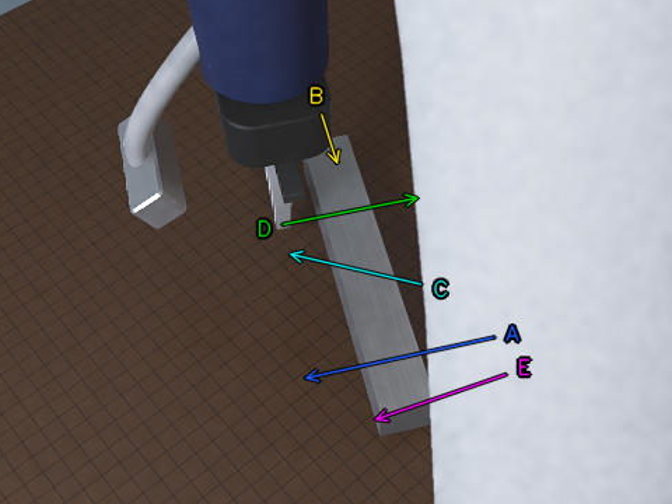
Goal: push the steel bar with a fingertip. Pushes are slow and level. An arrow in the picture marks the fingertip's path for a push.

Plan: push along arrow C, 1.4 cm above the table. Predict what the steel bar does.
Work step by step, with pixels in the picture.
The push goes from [421, 284] to [291, 254].
In the picture, it goes mostly left.
The center of mass is at [362, 272].
The push's line passes through the center of mass.
Pushing left, through the center of mass, slides it with almost no turn.
Answer: It slides along with almost no turn.
